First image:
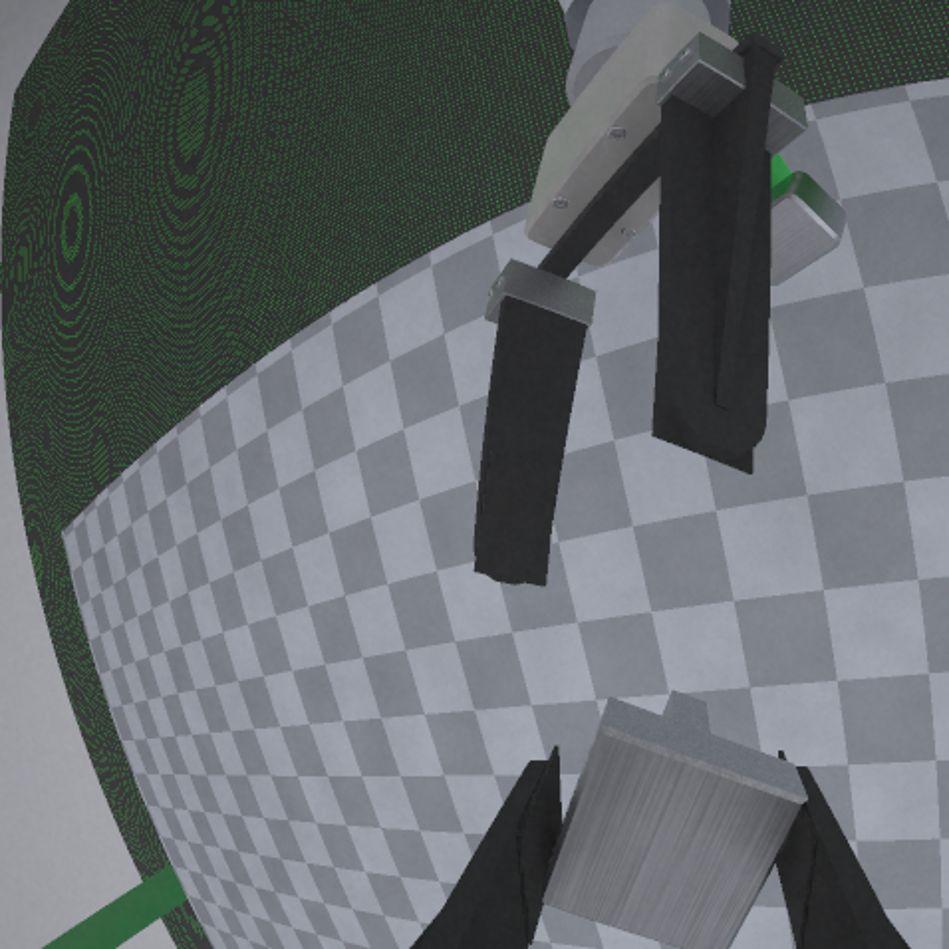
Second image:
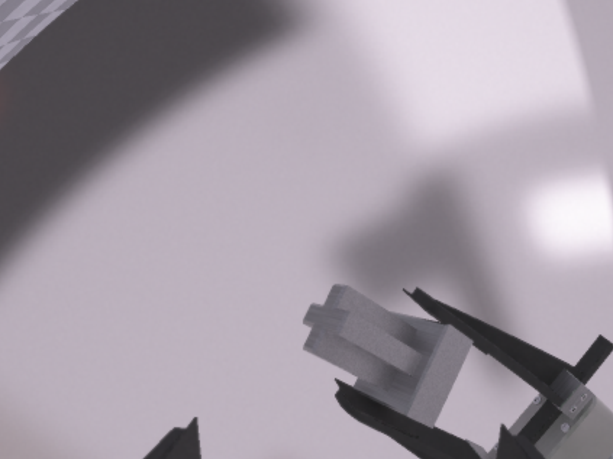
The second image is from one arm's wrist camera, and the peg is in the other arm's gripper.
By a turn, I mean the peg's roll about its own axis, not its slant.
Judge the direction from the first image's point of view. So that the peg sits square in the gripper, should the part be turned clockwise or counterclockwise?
Counterclockwise
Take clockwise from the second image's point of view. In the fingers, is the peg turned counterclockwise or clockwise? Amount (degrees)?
20° counterclockwise
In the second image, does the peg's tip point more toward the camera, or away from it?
Toward
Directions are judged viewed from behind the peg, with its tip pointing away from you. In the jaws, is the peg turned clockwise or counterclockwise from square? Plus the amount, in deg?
20° clockwise
